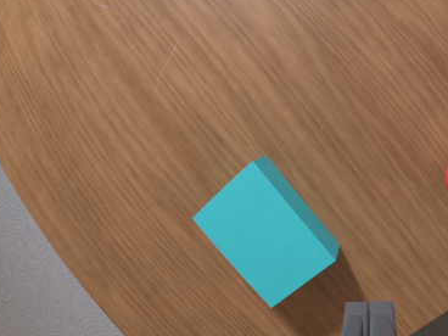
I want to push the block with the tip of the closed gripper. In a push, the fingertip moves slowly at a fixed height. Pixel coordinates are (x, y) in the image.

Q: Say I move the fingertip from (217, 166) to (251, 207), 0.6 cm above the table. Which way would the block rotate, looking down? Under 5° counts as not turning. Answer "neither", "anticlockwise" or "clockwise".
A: neither
